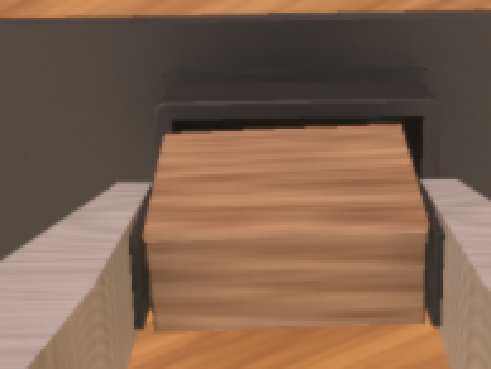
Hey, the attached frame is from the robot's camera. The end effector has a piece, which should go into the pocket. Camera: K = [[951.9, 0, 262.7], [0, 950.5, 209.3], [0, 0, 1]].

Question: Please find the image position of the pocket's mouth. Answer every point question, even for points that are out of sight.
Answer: [297, 176]
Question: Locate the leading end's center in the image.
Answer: [284, 171]
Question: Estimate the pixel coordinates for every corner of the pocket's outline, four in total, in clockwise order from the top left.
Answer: [171, 120], [423, 116], [419, 230], [177, 234]
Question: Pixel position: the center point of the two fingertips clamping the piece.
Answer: [285, 219]
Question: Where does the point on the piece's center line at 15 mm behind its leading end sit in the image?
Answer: [285, 223]
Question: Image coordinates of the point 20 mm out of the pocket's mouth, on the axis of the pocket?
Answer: [300, 218]
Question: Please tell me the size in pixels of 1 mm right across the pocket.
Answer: 6.4
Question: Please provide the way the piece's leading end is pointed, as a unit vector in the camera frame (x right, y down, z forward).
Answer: [0.00, -0.51, 0.86]
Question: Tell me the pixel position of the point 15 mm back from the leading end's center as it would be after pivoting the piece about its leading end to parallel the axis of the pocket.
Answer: [284, 202]
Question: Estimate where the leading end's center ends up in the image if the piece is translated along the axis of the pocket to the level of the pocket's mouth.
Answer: [283, 159]
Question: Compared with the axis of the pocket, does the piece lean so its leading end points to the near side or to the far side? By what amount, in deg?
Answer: 12 degrees to the near side
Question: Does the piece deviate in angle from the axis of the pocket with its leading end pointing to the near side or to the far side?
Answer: near side
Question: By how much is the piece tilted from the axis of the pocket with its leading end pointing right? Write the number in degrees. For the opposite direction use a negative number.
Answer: 0
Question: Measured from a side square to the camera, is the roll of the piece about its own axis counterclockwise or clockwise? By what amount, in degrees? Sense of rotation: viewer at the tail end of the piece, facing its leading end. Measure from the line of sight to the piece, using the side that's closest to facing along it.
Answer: 0 degrees
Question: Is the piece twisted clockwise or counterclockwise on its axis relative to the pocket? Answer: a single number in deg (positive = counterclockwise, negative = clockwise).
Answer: 1
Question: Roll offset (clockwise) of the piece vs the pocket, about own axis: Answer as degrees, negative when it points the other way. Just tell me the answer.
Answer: -1
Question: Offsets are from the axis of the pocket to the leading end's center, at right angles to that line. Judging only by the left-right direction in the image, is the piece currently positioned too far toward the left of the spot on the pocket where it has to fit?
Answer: Yes
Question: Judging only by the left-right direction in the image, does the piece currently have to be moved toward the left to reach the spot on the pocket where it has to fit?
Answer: No
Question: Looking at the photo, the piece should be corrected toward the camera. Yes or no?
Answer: No
